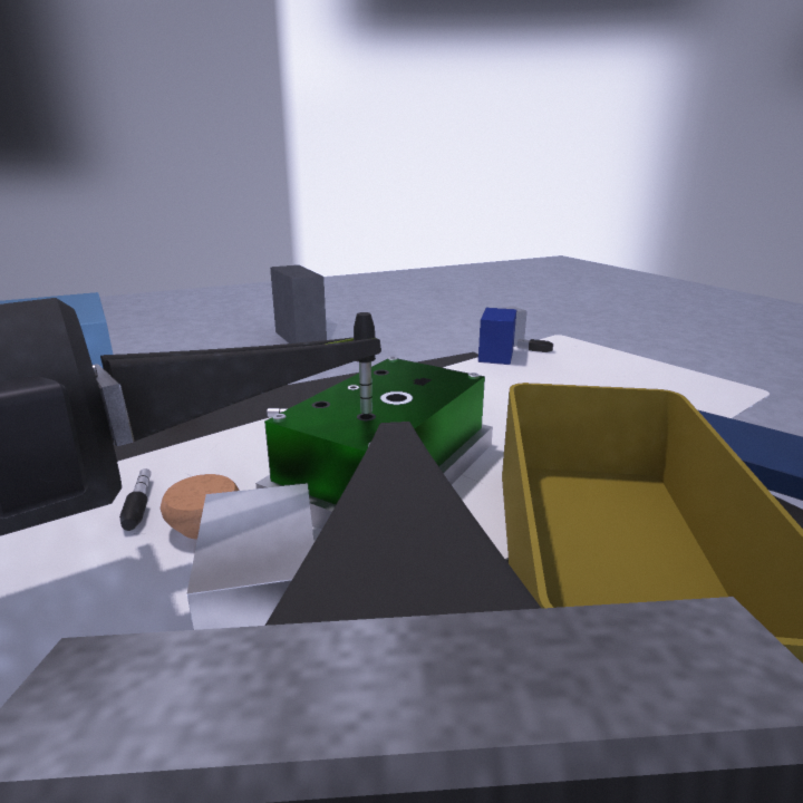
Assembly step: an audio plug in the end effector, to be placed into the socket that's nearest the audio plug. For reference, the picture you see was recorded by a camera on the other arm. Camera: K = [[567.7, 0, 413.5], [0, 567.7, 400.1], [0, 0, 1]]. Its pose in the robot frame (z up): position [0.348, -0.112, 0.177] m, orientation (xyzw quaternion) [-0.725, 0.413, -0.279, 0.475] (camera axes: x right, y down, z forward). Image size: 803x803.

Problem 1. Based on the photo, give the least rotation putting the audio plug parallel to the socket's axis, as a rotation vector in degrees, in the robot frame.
[1, 0, 0]
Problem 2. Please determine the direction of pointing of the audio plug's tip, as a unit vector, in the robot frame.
[-0.01, -0.01, -1.00]
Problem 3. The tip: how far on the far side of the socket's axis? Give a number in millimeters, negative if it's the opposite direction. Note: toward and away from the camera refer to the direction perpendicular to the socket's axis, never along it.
0.0
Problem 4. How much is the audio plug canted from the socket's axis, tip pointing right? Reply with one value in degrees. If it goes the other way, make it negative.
0
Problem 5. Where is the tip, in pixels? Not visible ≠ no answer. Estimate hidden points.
(366, 412)
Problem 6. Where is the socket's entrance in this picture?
(366, 416)
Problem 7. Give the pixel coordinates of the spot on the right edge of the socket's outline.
(372, 416)
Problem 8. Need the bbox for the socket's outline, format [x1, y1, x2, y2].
[359, 414, 372, 419]
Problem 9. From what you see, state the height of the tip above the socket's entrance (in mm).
2.3 mm
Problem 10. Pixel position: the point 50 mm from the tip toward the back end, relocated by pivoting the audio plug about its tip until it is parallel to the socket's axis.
(364, 321)
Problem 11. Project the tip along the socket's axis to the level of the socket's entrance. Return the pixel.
(366, 416)
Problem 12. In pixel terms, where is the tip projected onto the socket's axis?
(366, 412)
